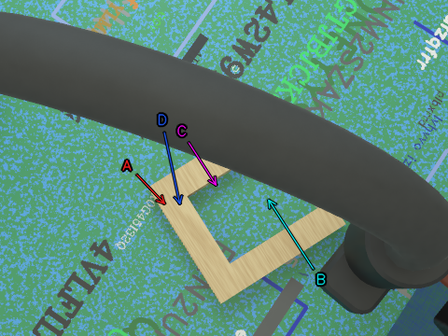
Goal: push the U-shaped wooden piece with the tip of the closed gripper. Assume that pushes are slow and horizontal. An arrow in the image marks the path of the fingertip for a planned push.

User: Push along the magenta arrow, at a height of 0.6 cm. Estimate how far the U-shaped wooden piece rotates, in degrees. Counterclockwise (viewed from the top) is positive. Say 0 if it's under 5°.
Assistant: 0
